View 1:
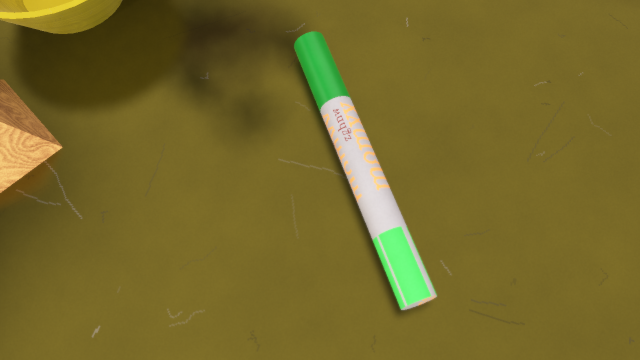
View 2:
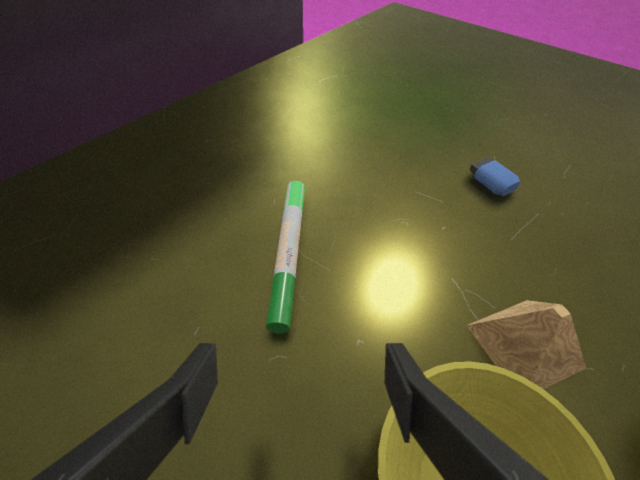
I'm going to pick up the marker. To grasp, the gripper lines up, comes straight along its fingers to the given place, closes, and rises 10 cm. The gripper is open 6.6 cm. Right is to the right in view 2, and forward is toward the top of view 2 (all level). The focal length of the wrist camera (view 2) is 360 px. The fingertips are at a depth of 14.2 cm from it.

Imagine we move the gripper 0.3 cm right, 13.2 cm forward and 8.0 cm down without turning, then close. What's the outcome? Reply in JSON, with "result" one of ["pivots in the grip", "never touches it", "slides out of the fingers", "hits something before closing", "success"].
{"result": "success"}

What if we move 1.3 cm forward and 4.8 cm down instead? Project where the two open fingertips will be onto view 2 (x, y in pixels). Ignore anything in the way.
[240, 373] and [367, 373]

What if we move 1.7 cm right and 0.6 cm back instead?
[260, 377] and [431, 377]
